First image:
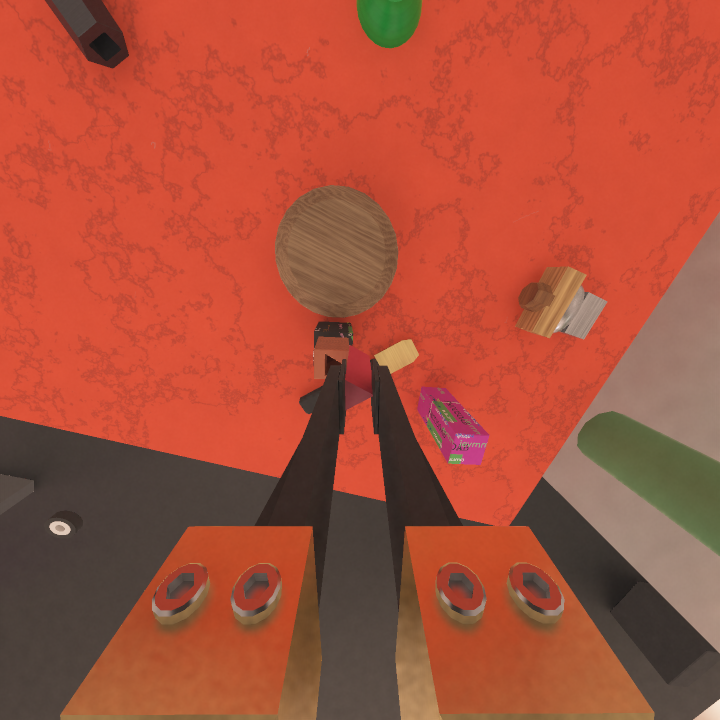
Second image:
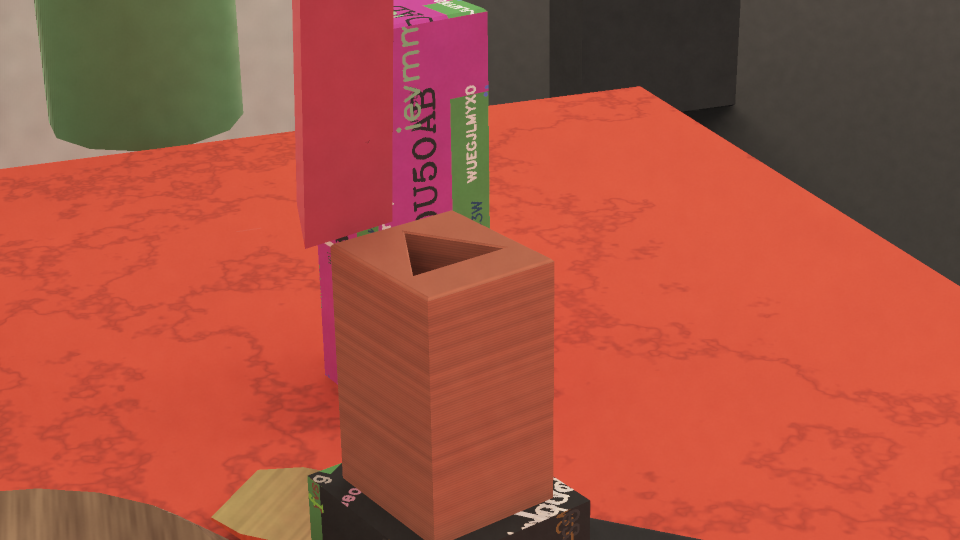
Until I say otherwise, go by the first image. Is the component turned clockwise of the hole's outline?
No.
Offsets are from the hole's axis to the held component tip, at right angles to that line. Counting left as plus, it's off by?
-16.0 mm
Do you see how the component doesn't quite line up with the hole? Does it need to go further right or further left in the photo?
It needs to go further left.
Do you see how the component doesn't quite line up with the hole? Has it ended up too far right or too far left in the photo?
It's ended up too far right.
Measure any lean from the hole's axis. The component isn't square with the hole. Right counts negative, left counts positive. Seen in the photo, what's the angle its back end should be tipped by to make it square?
-3.9°
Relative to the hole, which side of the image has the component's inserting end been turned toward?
Right
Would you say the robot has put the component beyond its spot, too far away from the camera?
No
